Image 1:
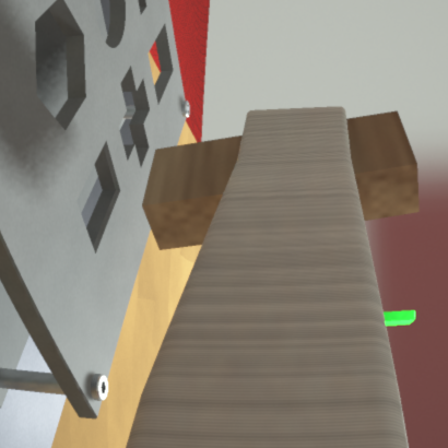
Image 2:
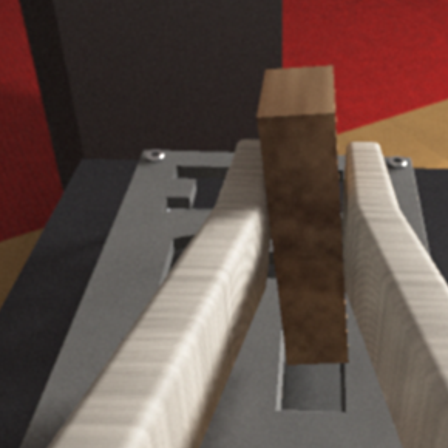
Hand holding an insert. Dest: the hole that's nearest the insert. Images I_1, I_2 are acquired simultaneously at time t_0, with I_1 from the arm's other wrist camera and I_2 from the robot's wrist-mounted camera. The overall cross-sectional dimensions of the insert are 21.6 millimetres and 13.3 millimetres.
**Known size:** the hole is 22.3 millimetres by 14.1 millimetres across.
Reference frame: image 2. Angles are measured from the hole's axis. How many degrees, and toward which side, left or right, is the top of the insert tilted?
5 degrees, left
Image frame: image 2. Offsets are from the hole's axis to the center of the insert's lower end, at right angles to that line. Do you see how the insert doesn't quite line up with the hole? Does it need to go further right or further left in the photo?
It needs to go further left.
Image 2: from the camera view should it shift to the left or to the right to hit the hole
to the left
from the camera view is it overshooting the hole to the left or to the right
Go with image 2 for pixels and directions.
to the right
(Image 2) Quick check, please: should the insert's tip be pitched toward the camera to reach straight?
No
